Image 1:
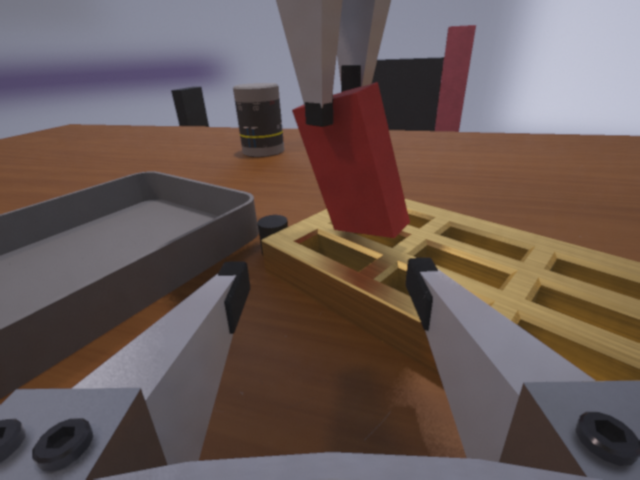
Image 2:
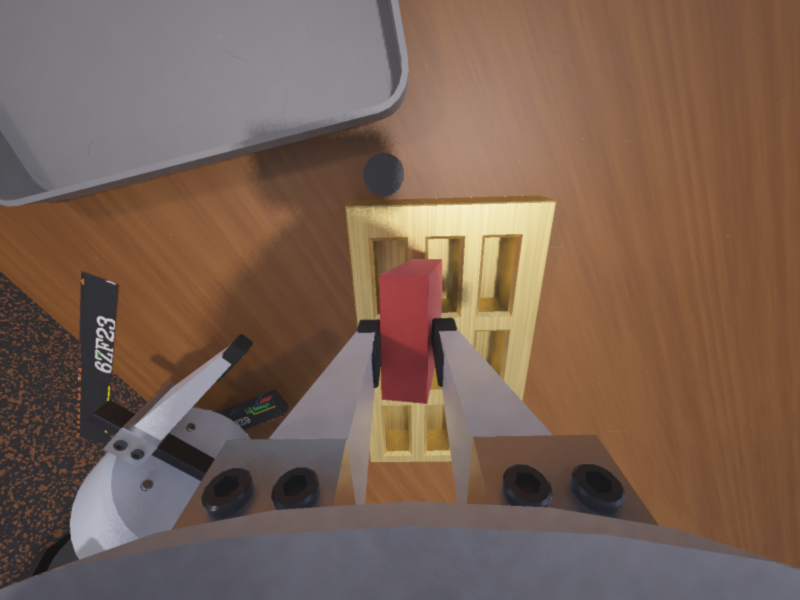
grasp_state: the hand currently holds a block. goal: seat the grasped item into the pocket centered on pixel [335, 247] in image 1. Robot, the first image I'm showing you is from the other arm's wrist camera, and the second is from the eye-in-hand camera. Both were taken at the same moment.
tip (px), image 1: (370, 227)
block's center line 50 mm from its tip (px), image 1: (342, 134)
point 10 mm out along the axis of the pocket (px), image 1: (335, 230)
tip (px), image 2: (427, 298)
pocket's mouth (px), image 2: (389, 280)
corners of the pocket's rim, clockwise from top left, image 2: (372, 241), (404, 241), (405, 315), (377, 315)
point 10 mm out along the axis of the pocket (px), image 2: (389, 287)
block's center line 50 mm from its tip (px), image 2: (412, 326)
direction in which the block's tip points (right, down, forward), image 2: [0.19, -0.20, 0.96]
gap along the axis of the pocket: 7.1 mm
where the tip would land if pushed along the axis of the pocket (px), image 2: (426, 293)
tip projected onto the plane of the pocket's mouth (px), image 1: (369, 238)

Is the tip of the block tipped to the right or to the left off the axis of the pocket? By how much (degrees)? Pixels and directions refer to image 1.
right, 17 deg

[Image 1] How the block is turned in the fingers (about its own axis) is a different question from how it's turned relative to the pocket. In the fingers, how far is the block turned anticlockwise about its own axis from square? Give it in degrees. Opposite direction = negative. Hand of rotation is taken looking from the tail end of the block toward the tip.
-1

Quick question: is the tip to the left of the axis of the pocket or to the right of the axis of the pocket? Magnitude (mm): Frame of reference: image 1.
right, 17.6 mm

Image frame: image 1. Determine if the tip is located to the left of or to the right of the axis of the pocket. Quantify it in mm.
right, 17.6 mm

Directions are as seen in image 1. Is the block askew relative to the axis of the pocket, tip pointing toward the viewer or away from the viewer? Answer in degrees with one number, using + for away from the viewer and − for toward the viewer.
0

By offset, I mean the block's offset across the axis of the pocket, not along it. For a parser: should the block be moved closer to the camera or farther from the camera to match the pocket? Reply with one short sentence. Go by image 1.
It should be moved closer to the camera.

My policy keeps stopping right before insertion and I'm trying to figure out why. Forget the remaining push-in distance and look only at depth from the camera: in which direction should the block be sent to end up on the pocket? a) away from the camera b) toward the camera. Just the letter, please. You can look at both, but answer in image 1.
b

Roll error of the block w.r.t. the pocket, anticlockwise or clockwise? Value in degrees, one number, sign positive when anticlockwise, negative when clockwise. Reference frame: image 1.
0
